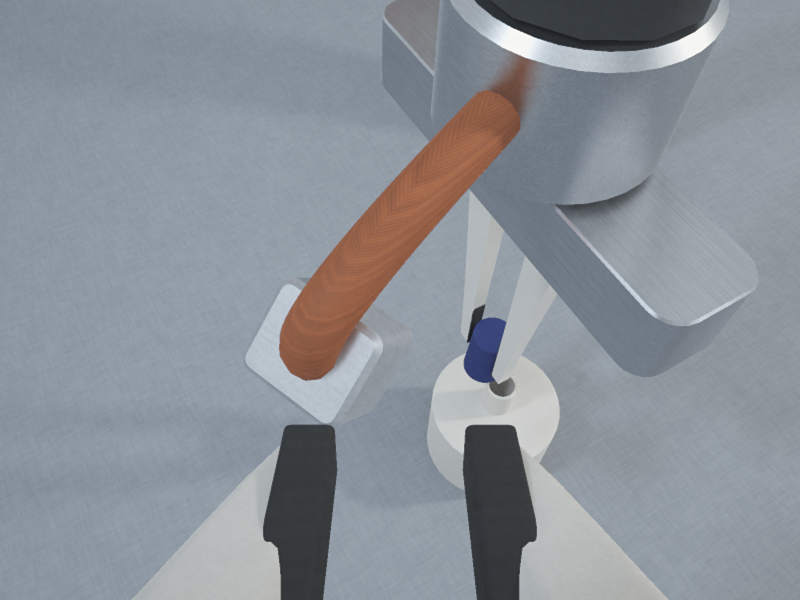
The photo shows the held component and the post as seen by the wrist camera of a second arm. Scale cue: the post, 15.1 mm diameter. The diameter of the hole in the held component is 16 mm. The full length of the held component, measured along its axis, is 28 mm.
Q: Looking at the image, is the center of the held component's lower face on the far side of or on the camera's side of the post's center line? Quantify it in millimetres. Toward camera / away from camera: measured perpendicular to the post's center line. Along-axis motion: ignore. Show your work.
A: Bottom at [483, 365], post at [501, 384]
Gap along the axis ≈ 6.6 mm
Pushed straight on, it lands at [481, 371]
Its miss has a component of 6.7 px away from the camera
Scale that way ≈ 1.85 px/mm
Offset = 6.7 / 1.85 = 3.6 mm
Answer: 3.6 mm to the far side

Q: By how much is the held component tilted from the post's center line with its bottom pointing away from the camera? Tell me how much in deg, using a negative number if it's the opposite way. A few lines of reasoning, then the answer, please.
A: Bottom at [483, 365]
20 mm back along its center line: [491, 344]
If it were straight, that would be at [488, 344]
The difference has a component of 0.9 px away from the camera
At about 1.91 px/mm, that's 0.9 / 1.91 = 0.5 mm
Its tail end leans asin(0.5 / 20) = 1° that way, so its bottom points towards the camera
Answer: -1

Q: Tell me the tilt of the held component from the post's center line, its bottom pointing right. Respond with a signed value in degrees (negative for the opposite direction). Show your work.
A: Bottom at [483, 365]
20 mm back along its center line: [491, 344]
If it were straight, that would be at [488, 344]
The difference has a component of 2.7 px right
At about 2.24 px/mm, that's 2.7 / 2.24 = 1.2 mm
Its tail end leans asin(1.2 / 20) = 3° that way, so its bottom points left
Answer: -3

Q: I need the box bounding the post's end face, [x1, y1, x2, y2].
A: [486, 370, 517, 399]

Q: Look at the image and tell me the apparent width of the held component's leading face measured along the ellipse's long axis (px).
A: 40

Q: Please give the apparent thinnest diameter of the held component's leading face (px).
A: 34

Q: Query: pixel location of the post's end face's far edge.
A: [505, 371]

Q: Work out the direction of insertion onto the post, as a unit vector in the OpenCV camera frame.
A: [-0.02, 0.55, 0.84]

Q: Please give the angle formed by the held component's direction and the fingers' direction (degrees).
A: 3

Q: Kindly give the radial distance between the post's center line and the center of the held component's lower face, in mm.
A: 11.7
